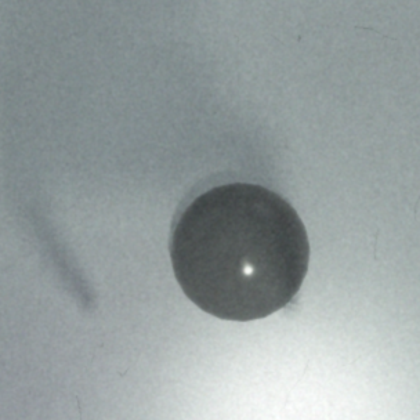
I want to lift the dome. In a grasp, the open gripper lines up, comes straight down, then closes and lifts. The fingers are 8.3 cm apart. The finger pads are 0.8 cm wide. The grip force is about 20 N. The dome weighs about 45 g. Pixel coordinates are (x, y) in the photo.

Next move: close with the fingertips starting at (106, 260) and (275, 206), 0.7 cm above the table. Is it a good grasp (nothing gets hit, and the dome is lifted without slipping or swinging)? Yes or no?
No
